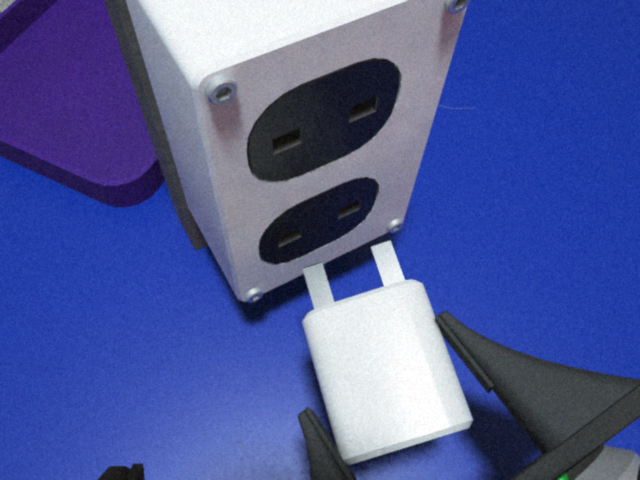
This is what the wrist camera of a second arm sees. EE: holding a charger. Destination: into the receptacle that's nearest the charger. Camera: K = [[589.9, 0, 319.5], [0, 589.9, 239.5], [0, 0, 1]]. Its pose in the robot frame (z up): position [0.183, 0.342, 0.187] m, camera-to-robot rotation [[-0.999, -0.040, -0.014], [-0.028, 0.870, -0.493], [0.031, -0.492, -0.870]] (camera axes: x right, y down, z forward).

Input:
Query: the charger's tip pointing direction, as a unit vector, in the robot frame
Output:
[0.31, -0.94, 0.12]
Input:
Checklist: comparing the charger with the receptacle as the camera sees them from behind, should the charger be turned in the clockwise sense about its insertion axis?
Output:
Yes
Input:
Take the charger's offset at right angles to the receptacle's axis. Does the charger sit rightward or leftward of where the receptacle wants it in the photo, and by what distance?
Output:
Rightward, 1.3 mm
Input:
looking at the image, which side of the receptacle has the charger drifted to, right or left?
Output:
right
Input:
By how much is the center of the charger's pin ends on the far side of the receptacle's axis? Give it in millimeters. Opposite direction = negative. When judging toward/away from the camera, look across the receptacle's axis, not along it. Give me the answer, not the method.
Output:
0.4
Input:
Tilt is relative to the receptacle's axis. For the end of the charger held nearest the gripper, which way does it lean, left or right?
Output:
left
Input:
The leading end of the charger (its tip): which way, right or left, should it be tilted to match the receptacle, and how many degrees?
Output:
Left, 15°
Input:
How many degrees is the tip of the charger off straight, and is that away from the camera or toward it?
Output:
2°, toward the camera
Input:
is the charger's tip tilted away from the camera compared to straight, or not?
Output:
no
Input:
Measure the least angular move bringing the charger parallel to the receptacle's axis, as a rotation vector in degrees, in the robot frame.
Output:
[6, 4, 13]
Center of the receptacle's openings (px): [320, 223]
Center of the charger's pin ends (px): [346, 255]
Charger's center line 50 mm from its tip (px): [398, 416]
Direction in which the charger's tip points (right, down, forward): [-0.28, -0.89, 0.36]
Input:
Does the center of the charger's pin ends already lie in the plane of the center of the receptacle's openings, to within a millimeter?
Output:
No
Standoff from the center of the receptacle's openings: 14.0 mm
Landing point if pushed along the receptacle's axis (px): [324, 221]
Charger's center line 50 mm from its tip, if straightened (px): [439, 396]
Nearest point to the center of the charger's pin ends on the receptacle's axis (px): [342, 257]
